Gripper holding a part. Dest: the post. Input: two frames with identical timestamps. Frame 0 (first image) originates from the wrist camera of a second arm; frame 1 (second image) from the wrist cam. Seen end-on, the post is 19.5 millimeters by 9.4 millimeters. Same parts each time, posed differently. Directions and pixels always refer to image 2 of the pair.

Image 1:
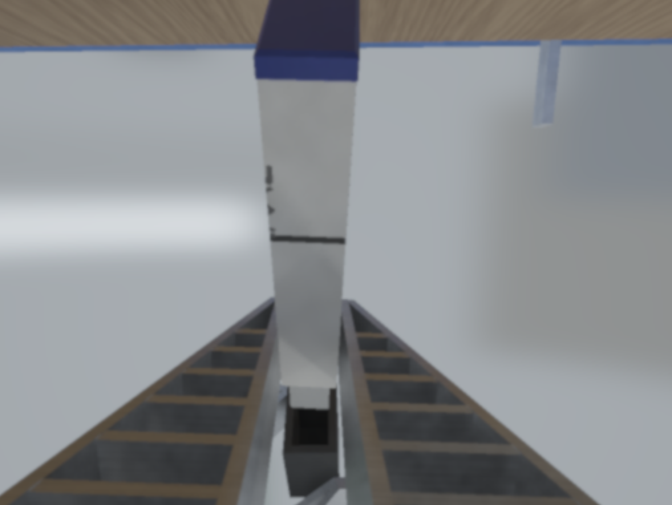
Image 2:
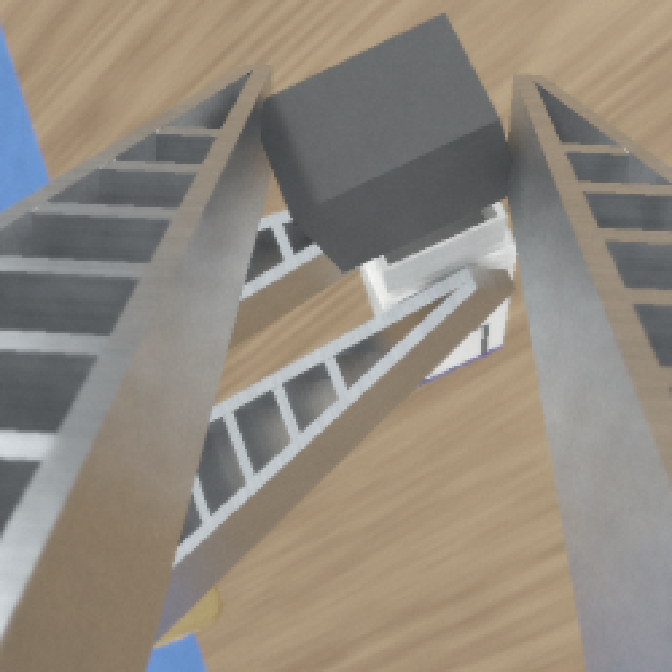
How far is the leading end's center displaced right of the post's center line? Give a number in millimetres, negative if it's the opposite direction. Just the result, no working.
-2
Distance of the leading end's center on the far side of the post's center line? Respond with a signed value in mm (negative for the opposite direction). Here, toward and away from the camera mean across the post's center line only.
-1
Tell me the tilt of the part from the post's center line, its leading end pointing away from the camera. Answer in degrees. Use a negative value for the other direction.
-1
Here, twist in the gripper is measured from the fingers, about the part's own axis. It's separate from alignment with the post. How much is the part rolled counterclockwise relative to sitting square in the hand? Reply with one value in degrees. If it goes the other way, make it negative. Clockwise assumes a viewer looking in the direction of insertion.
25
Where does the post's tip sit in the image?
[431, 215]

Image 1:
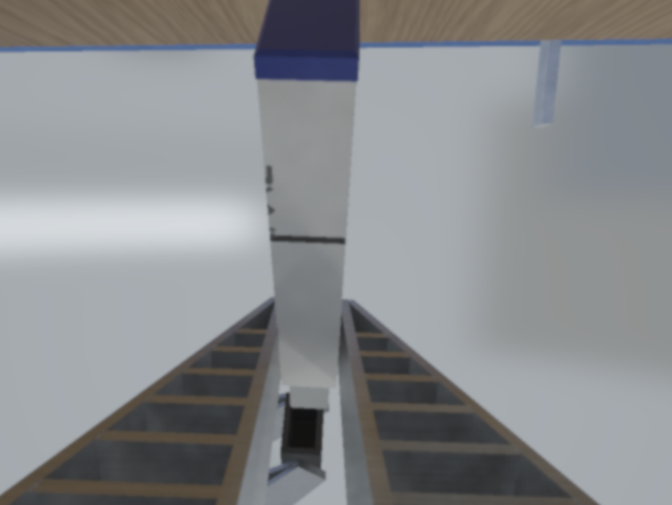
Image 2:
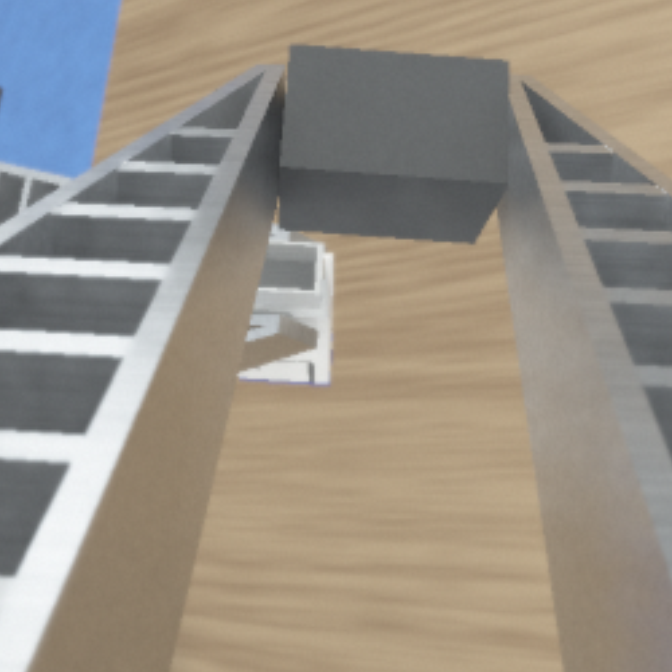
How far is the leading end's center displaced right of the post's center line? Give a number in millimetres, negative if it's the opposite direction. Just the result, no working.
17
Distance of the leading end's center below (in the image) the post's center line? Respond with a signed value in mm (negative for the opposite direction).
5
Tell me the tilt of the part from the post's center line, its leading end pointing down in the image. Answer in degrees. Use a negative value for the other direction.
0
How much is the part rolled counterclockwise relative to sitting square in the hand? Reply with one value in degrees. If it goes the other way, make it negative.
0
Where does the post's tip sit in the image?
[268, 265]
